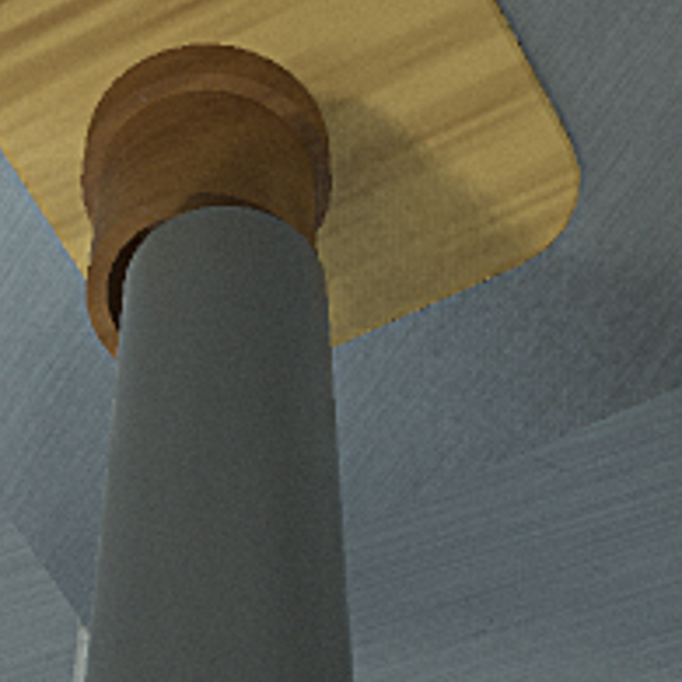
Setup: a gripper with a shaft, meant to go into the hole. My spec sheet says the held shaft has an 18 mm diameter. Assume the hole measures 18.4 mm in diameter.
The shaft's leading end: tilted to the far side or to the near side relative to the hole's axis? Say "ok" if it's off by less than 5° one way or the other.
ok
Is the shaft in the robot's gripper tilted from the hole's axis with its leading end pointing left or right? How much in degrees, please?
0°
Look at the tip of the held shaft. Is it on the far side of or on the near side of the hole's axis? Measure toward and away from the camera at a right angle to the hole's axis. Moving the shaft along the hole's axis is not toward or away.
near side
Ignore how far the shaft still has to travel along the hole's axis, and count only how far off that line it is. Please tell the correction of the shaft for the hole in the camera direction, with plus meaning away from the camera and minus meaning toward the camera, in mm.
+7.8 mm
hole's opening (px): (202, 294)
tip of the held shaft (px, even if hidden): (225, 279)
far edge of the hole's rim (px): (201, 375)
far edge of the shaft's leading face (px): (224, 344)
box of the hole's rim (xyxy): [107, 211, 298, 374]
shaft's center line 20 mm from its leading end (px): (223, 434)
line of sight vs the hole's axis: 36°
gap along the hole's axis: 8.5 mm
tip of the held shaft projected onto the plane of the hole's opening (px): (226, 224)
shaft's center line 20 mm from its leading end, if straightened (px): (223, 432)
